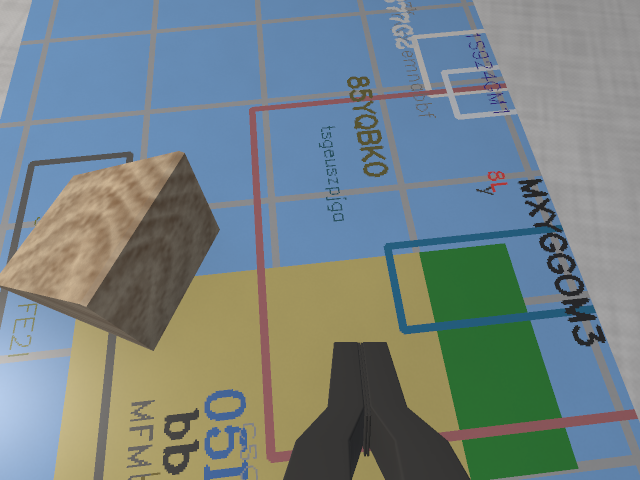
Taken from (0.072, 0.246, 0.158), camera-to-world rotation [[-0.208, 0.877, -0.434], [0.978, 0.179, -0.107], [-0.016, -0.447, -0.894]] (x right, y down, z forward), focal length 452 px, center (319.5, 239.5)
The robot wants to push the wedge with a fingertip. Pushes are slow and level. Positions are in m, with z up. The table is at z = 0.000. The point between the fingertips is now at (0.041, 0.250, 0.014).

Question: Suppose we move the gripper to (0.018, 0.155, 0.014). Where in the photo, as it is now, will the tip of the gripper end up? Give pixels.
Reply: (107, 243)

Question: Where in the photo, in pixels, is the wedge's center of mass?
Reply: (115, 246)

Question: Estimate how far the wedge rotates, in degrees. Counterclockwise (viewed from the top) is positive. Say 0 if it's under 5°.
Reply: 0

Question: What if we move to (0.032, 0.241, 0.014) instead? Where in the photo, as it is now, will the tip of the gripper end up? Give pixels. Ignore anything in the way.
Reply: (334, 327)
